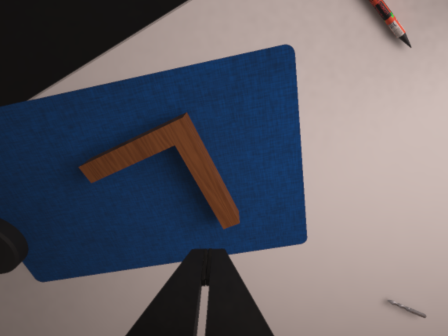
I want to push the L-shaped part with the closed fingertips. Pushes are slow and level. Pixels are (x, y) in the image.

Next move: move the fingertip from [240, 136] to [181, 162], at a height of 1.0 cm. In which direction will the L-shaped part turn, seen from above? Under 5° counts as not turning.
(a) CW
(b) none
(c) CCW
b
